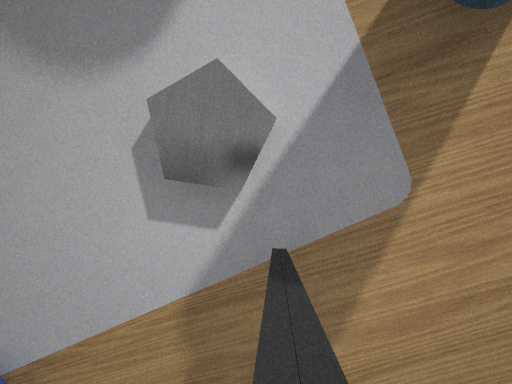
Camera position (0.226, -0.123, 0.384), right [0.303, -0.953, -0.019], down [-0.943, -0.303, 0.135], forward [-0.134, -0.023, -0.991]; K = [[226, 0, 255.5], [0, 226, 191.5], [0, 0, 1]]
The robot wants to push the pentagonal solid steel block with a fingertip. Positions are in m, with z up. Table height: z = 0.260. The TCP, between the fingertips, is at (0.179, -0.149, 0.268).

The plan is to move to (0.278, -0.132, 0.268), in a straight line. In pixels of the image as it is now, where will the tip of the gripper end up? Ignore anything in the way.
(310, 61)

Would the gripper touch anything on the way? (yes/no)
no

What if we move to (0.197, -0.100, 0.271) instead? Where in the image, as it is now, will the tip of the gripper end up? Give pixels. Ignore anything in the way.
(199, 201)
